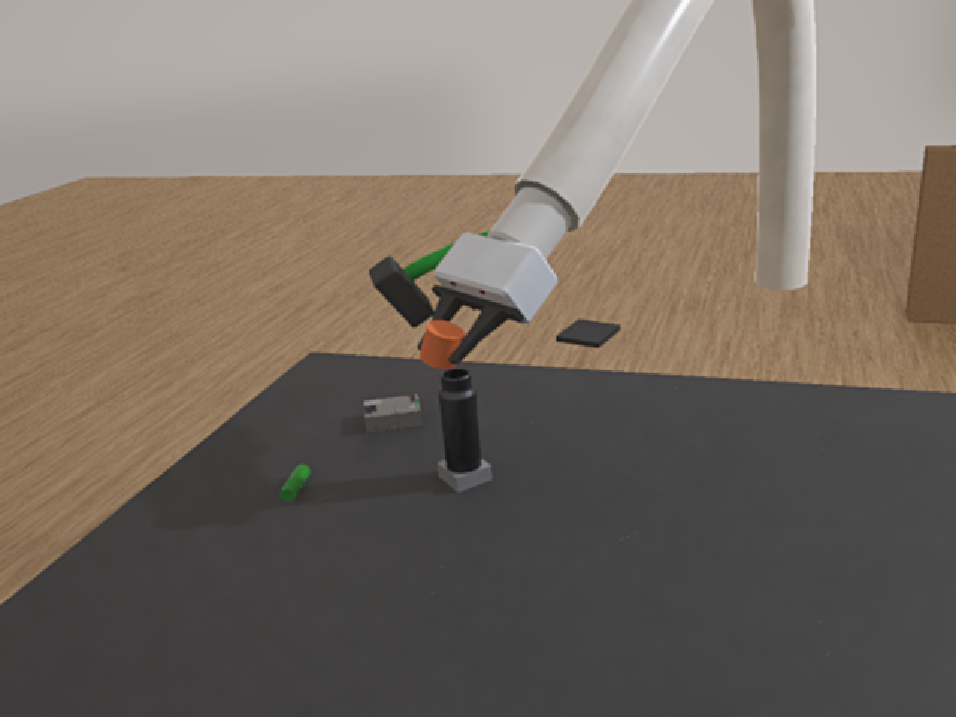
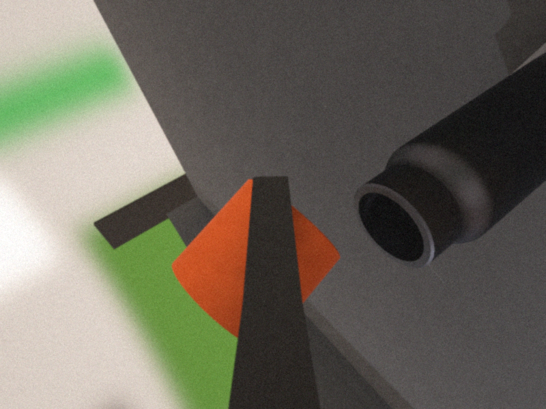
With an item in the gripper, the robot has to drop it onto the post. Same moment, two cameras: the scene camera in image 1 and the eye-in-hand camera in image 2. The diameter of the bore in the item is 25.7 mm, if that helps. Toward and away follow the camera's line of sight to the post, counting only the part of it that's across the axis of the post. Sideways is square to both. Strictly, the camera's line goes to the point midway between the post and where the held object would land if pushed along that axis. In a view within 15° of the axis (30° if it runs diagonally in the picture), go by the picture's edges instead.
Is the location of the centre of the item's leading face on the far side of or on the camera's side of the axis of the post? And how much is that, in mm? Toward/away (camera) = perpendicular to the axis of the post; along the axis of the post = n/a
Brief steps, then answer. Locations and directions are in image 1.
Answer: Image 1: leading end at (437, 359), post at (455, 373)
Image 2: leading end at (293, 218), post at (388, 227)
Let g be the gap along the axis, d the offset away from image 1's camera, and s the offset to the right in image 1
s ≈ -12.1 mm
In image 1 it looks 12.0 mm out along the axis: 0.91 g + 0.41 d = 12.0
In image 2 it looks 15.8 mm out along the axis: 0.85 g - 0.45 d + 0.26 s = 15.8
Solving: g = 17.4 mm, d = -9.3 mm
Final answer: 9.3 mm to the camera's side
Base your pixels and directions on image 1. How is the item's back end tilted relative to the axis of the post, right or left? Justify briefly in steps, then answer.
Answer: Leading end at (437, 359)
20 mm back along its center line: (443, 336)
If it were straight, that would be at (435, 335)
The difference has a component of 8.3 px right
At about 1.33 px/mm, that's 8.3 / 1.33 = 6.2 mm
Its back end leans asin(6.2 / 20) = 18° that way, so its leading end points left
Final answer: Right
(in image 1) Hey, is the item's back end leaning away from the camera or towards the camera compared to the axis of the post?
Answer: Towards
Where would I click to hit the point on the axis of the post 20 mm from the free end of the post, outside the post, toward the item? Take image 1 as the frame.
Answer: (453, 350)
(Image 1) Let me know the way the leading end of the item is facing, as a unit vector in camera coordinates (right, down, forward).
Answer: [-0.24, 0.86, 0.44]
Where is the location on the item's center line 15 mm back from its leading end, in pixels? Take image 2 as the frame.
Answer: (252, 265)
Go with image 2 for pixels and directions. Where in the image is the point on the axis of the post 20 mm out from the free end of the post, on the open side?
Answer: (325, 274)
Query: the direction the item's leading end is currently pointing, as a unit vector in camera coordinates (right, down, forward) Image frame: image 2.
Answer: [0.66, -0.74, 0.13]
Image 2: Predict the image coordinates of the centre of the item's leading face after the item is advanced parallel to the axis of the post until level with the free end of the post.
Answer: (345, 184)
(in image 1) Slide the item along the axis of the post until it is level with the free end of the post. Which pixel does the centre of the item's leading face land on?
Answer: (440, 380)
